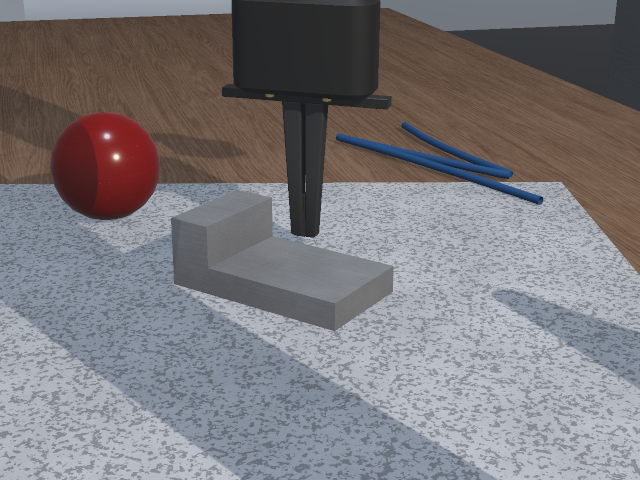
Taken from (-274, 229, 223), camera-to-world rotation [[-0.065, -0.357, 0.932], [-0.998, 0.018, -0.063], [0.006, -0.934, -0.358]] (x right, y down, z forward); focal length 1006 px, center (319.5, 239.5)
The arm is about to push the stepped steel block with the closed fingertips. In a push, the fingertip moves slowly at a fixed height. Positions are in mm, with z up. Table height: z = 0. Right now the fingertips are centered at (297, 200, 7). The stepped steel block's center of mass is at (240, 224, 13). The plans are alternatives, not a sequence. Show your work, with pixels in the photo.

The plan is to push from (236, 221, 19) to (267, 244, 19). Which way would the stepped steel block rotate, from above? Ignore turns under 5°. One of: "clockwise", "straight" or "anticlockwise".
Center of mass: (266, 262)
Path: (272, 254) to (230, 235)
The line of the push goes through the center of mass.
That leaves almost no lever to turn it.
Answer: straight

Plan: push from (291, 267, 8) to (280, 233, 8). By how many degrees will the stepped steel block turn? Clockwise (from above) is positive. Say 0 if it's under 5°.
Center of mass: (266, 262)
Path: (193, 238) to (250, 244)
Looking along the push, its line passes 35 mm left of the center of mass.
Pushing on the left turns it clockwise.
Answer: 16

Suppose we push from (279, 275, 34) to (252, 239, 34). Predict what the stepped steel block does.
Center of mass: (266, 262)
Path: (176, 204) to (238, 219)
The line of the push goes through the center of mass.
That leaves almost no lever to turn it.
Answer: It slides along with almost no turn.

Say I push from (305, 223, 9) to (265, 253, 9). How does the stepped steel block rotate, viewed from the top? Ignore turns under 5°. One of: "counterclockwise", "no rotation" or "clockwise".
Center of mass: (266, 262)
Path: (267, 228) to (215, 253)
Looking along the push, its line passes 38 mm right of the center of mass.
Pushing on the right turns it counterclockwise.
Answer: counterclockwise

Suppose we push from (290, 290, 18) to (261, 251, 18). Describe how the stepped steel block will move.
Center of mass: (266, 262)
Path: (154, 225) to (218, 241)
The line of the push goes through the center of mass.
That leaves almost no lever to turn it.
Answer: It slides along with almost no turn.
